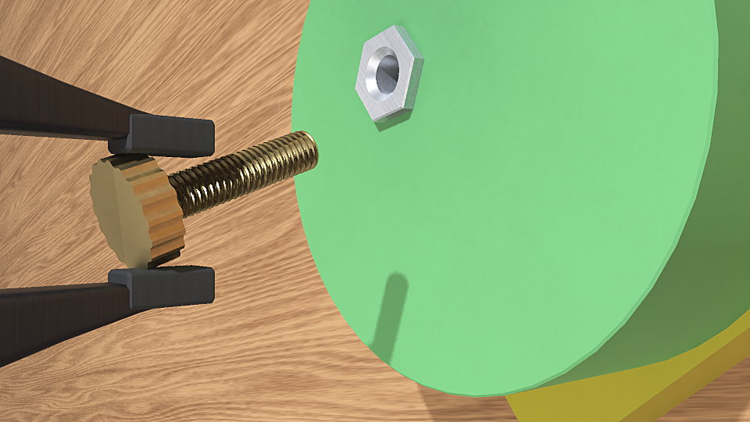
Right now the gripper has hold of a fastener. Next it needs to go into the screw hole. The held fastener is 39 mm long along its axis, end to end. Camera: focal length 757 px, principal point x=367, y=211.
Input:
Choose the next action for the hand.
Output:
Tilt the fastener's back end 18 degrees up in the image and 8 degrees away from the camera, pivoting on its tip. Shift the fastener 17 mm up in the image and 23 mm away from the camera. Then guide it straight in.

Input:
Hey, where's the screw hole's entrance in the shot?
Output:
x=382, y=73

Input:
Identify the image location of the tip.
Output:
x=306, y=149

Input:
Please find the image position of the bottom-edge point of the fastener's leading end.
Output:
x=309, y=168

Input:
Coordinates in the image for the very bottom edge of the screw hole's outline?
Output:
x=380, y=93

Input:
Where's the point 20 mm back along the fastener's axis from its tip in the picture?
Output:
x=219, y=180

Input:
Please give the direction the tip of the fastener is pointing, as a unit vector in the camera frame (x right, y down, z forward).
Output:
[0.71, -0.33, 0.63]

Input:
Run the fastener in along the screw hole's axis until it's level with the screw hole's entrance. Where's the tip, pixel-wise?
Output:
x=438, y=157

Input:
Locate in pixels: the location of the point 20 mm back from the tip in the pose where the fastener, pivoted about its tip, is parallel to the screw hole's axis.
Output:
x=209, y=144

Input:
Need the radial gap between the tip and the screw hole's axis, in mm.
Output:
29
